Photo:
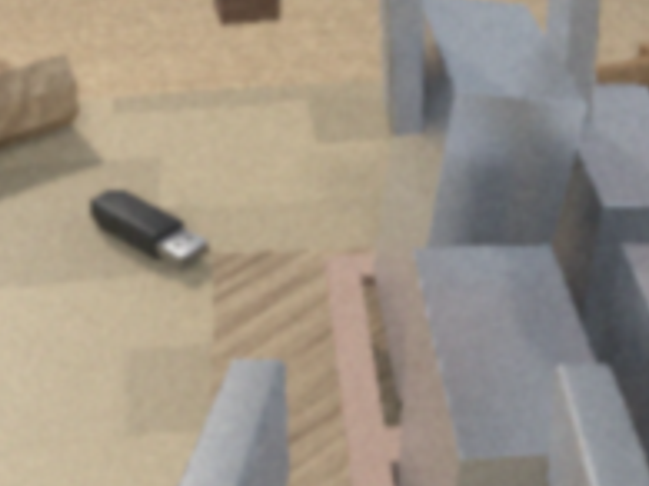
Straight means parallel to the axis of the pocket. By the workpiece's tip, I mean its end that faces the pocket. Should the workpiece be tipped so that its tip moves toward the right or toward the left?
Its tip should move toward the right.
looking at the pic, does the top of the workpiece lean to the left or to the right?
right
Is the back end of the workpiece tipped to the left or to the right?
right
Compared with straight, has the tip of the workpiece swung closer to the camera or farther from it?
closer
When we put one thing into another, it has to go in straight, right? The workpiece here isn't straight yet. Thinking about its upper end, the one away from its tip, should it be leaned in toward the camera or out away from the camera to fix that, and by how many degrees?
In toward the camera, 3 degrees.
